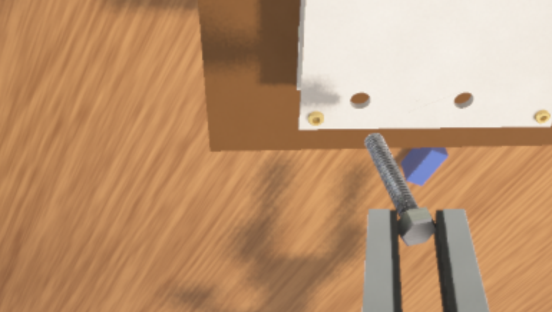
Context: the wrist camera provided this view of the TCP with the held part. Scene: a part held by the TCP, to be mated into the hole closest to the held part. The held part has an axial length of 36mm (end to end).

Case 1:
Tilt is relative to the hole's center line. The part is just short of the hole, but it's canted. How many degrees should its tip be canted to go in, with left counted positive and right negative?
-10°

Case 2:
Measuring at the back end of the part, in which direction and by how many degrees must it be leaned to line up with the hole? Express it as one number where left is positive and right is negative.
+10°

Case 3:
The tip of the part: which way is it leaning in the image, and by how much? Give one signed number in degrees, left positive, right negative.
10°

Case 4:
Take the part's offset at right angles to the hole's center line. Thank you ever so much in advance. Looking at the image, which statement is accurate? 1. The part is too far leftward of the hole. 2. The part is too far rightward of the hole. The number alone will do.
2
